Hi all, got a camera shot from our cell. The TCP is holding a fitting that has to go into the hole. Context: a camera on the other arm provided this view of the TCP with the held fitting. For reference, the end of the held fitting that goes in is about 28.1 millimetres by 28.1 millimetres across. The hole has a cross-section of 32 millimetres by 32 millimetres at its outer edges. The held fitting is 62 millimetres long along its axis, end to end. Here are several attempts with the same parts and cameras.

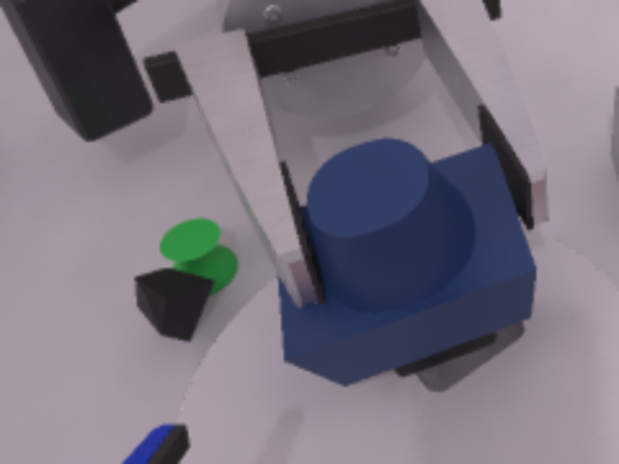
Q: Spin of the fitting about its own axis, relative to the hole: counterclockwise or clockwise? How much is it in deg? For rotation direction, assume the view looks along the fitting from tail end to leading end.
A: 22.6 degrees clockwise
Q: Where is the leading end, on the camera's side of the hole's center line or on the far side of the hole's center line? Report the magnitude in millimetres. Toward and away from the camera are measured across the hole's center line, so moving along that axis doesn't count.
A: 0.7 mm to the camera's side
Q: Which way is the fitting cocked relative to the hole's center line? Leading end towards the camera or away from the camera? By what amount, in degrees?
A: 5.4 degrees away
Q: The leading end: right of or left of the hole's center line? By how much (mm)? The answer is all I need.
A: 3.0 mm left
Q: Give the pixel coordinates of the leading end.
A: (439, 317)
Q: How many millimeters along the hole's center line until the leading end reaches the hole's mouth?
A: 5.3 mm

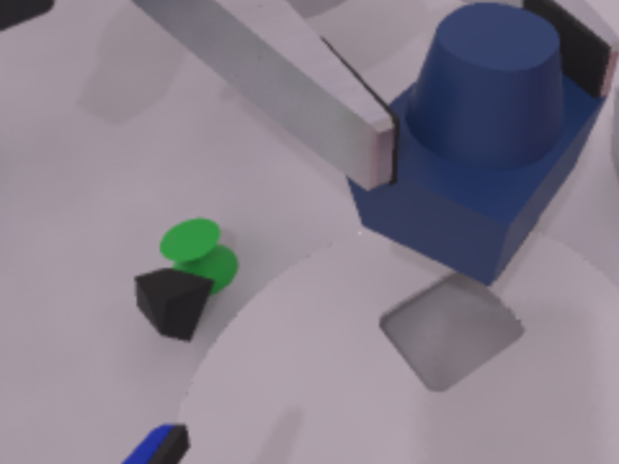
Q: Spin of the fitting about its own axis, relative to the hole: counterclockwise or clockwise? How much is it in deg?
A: 25.4 degrees counterclockwise
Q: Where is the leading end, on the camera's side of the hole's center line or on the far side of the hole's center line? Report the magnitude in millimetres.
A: 6.6 mm to the far side
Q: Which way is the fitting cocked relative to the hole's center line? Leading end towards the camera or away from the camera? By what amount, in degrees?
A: 1.1 degrees towards
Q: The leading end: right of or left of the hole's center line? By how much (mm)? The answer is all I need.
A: 8.2 mm right
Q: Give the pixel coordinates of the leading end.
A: (471, 230)
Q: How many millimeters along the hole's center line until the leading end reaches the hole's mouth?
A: 30.8 mm

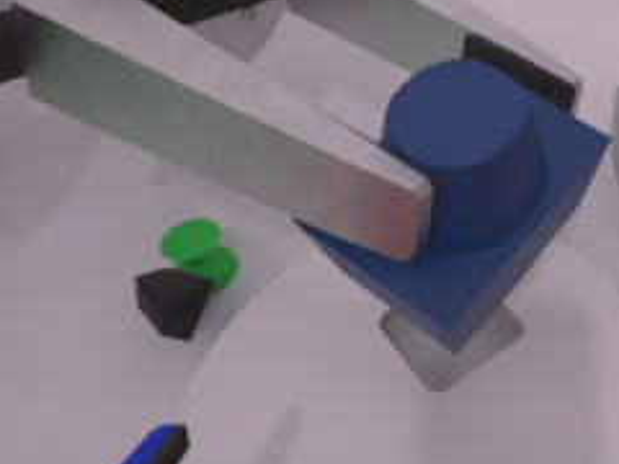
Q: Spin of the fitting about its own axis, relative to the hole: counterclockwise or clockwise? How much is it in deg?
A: 15.3 degrees counterclockwise
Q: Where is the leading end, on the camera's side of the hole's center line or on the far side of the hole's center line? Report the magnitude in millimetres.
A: 3.2 mm to the camera's side
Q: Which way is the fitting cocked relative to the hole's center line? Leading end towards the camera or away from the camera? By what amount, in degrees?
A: 10.6 degrees away
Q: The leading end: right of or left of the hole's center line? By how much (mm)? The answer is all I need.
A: 6.1 mm right
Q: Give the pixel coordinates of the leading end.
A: (467, 263)
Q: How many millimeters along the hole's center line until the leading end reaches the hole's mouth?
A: 29.6 mm

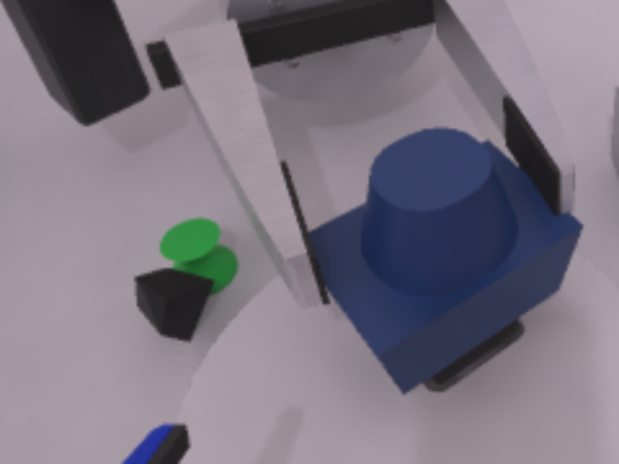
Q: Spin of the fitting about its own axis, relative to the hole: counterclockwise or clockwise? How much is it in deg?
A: 0.6 degrees clockwise
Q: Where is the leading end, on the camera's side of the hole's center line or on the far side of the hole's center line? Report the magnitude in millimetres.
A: 1.8 mm to the camera's side
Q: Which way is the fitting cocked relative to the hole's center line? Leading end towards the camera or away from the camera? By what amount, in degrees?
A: 0.0 degrees
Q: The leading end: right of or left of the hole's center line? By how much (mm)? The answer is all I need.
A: 0.4 mm right
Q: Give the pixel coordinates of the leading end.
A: (452, 325)
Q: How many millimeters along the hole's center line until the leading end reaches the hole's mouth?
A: 2.1 mm

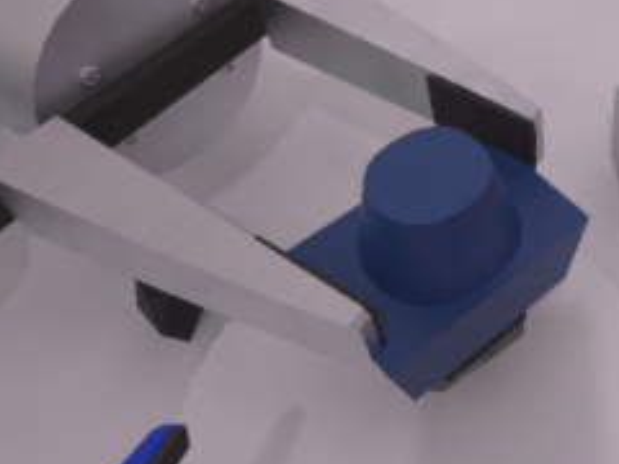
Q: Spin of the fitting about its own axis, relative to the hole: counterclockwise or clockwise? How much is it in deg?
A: 2.8 degrees counterclockwise
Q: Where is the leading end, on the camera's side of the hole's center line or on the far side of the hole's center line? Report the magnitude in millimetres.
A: 4.1 mm to the camera's side
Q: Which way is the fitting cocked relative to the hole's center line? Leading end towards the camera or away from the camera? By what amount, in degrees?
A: 5.6 degrees away
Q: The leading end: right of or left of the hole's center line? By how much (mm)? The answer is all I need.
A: 2.0 mm right
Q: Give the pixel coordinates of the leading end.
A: (457, 317)
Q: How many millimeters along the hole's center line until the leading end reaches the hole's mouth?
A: 8.7 mm

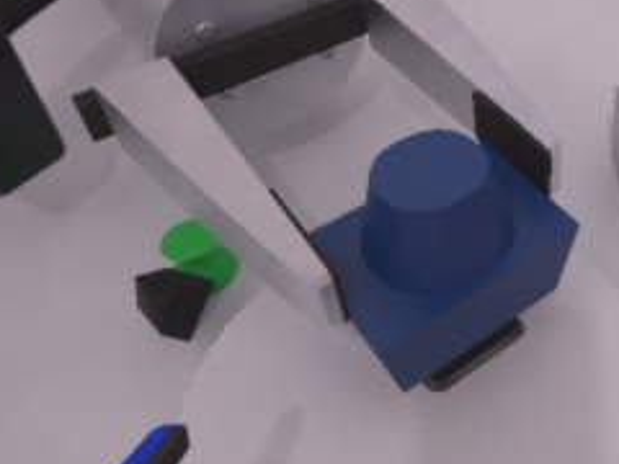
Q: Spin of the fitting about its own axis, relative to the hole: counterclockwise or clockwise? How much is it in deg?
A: 0.0 degrees
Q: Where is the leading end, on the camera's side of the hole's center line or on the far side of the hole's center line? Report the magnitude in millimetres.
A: 0.0 mm
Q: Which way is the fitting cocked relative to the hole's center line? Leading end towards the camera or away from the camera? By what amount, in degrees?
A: 0.0 degrees
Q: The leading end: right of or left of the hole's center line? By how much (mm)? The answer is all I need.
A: 0.0 mm
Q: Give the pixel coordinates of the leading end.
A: (451, 324)
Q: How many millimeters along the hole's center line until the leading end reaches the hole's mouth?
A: 0.1 mm

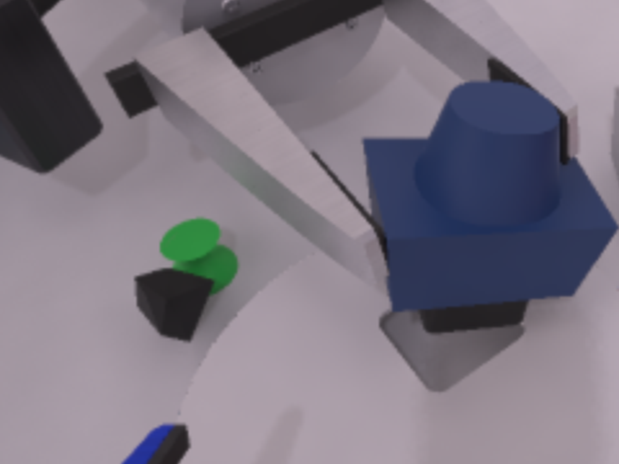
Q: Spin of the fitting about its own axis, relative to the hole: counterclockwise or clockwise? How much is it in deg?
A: 21.5 degrees clockwise
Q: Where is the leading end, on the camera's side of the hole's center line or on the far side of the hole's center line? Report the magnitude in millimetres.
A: 3.8 mm to the far side
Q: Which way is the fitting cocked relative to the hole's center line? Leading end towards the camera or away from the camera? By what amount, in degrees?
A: 8.6 degrees towards
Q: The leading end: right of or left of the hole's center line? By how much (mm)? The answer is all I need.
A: 4.4 mm right
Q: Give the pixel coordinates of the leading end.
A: (463, 294)
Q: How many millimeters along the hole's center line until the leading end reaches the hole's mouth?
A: 7.7 mm

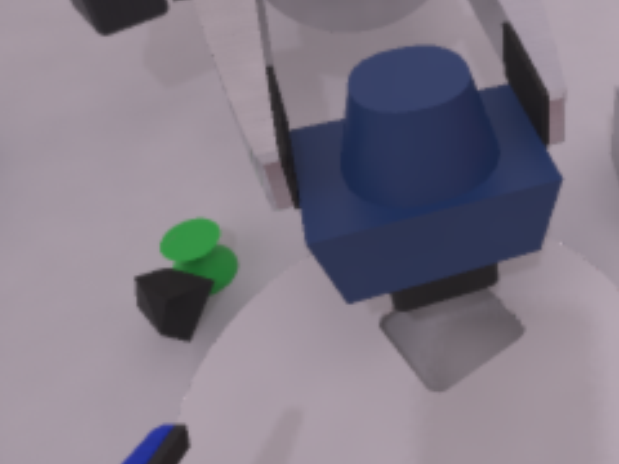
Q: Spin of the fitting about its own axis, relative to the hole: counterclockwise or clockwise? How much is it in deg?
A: 19.7 degrees clockwise
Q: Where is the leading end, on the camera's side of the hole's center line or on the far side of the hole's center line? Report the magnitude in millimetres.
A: 6.8 mm to the far side
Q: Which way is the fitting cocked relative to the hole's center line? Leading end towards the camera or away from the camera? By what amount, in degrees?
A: 2.8 degrees towards
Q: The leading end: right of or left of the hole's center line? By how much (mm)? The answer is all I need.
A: 1.6 mm left
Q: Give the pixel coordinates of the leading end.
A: (437, 262)
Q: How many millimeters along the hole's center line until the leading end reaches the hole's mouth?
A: 19.7 mm
